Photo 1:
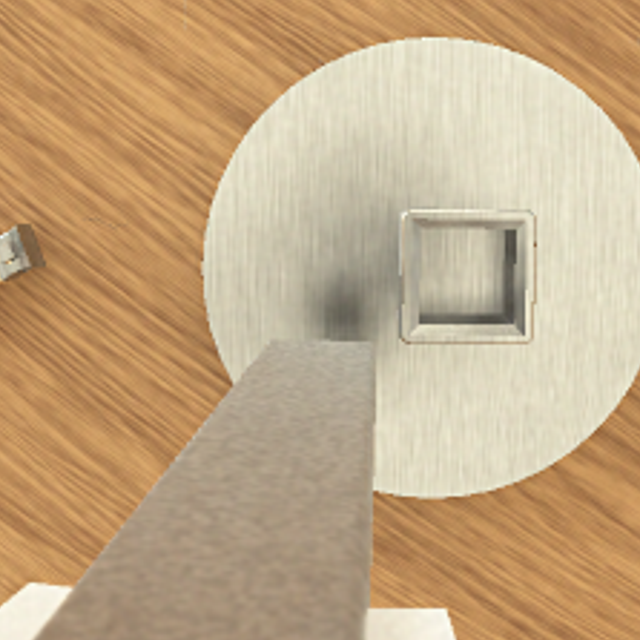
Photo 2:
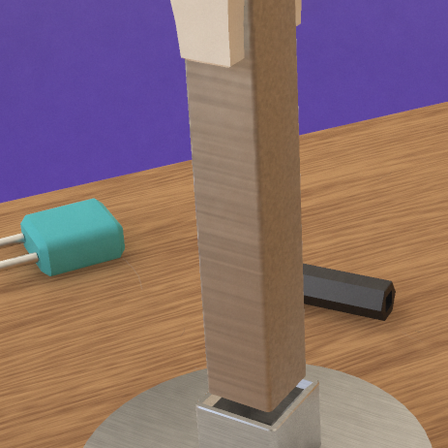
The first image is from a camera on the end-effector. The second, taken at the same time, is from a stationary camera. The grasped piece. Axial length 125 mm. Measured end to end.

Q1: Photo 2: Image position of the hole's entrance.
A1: [258, 392]
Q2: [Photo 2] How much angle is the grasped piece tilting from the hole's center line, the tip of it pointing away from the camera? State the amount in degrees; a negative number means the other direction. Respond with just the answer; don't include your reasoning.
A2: 0.3
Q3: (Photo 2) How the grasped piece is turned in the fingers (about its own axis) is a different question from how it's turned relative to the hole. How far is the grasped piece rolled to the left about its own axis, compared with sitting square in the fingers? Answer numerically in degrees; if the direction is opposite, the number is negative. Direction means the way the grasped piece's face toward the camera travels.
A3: 0.0
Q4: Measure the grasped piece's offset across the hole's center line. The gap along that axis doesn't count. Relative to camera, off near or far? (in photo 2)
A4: Near
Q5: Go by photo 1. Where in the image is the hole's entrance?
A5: [468, 277]
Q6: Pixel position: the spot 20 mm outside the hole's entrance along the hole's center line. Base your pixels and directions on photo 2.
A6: [254, 337]
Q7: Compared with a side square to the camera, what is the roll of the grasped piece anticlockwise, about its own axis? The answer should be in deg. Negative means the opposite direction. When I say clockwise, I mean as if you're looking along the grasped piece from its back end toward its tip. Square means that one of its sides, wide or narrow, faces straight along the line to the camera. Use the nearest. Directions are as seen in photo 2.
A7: -33.3
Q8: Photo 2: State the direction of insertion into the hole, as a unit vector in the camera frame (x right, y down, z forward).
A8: [0.02, 0.89, 0.45]
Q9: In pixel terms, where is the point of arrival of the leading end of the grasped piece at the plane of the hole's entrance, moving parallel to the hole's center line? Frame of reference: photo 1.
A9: [329, 366]
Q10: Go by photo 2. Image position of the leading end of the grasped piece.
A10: [257, 382]
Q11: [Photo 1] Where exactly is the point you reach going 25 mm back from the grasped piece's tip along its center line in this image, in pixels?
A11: [309, 430]
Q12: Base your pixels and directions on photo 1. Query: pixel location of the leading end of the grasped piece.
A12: [320, 394]
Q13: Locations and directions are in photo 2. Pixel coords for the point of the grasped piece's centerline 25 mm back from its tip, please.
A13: [253, 304]
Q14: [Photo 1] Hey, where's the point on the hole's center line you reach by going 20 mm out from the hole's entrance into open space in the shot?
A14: [479, 286]
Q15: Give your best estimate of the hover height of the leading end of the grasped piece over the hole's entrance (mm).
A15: 28.6
